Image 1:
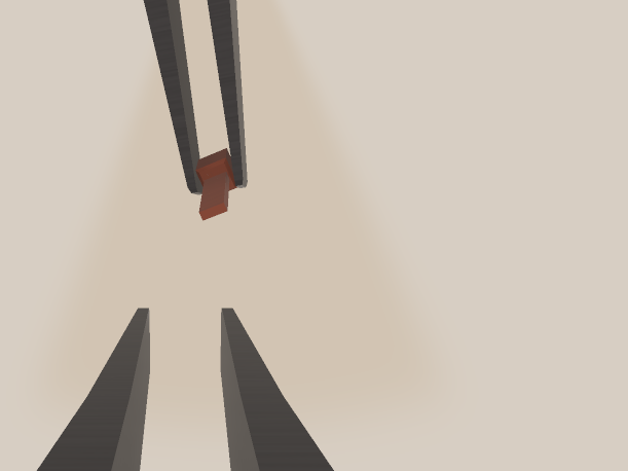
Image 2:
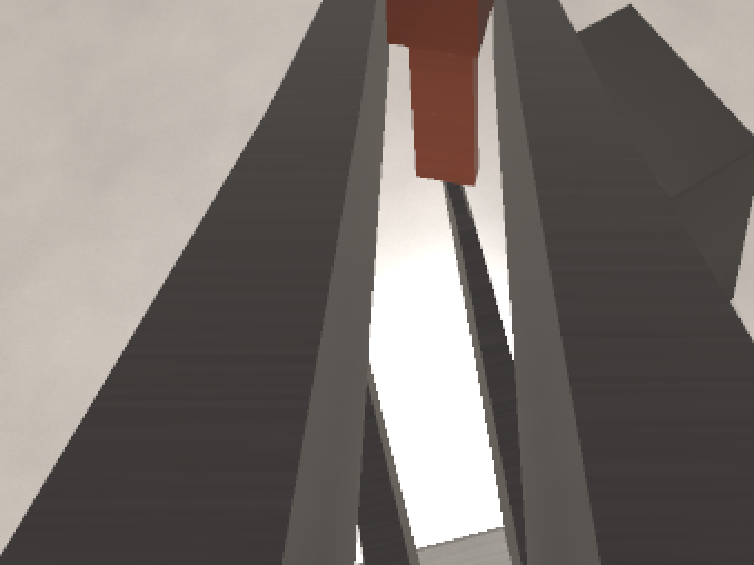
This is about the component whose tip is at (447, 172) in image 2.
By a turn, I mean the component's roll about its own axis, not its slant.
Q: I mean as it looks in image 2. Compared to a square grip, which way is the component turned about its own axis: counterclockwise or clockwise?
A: Clockwise
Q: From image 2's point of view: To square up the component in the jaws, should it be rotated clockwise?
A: No
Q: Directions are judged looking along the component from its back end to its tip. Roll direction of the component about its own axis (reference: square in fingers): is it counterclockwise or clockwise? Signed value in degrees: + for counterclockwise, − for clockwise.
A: -13
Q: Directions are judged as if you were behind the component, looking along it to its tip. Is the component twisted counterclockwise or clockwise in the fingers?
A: Clockwise
